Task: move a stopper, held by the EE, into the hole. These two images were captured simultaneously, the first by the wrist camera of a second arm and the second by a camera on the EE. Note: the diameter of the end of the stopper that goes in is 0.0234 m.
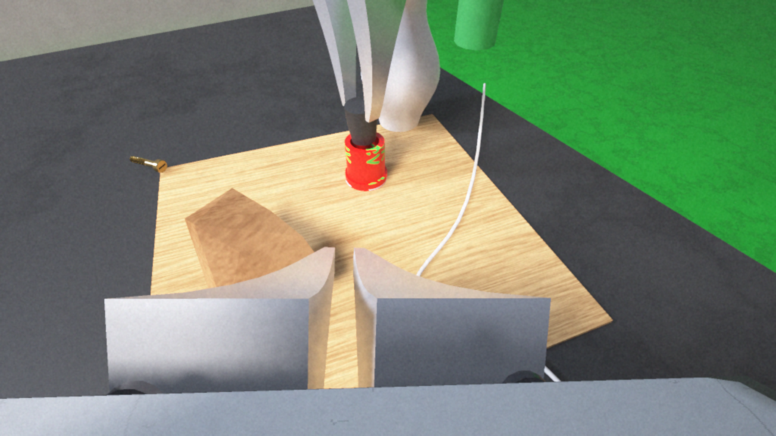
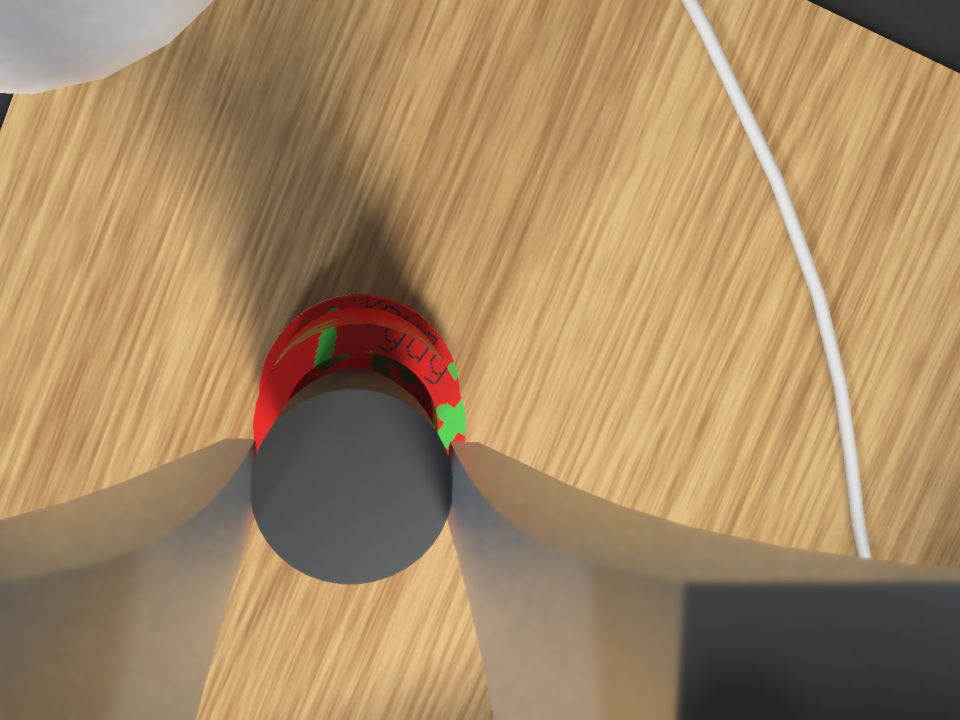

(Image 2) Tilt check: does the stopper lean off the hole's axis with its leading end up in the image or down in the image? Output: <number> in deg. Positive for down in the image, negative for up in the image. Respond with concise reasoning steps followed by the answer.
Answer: Leading end at x=354, y=431
20 mm back along its center line: x=353, y=467
If it were straight, that would be at x=353, y=461
The difference has a component of 5.4 px down in the image
At about 7.44 px/mm, that's 5.4 / 7.44 = 0.7 mm
Its back end leans asin(0.7 / 20) = 2° that way, so its leading end points up in the image
Answer: -2
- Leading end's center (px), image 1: x=363, y=138
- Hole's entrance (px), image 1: x=364, y=141
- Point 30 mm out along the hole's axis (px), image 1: x=362, y=106
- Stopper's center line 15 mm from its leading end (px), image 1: x=362, y=122
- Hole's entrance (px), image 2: x=360, y=429
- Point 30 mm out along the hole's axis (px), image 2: x=361, y=476
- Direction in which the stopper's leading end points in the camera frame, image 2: [-0.11, -0.16, 0.98]
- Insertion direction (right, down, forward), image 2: [-0.11, -0.13, 0.99]
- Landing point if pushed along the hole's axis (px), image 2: x=354, y=429
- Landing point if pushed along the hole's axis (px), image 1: x=363, y=140

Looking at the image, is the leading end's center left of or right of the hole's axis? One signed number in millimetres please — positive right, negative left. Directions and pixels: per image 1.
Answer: -0.6

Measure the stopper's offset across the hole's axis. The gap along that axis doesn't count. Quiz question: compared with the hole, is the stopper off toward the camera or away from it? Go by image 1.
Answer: Away from it

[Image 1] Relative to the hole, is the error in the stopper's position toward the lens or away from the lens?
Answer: Away from the lens
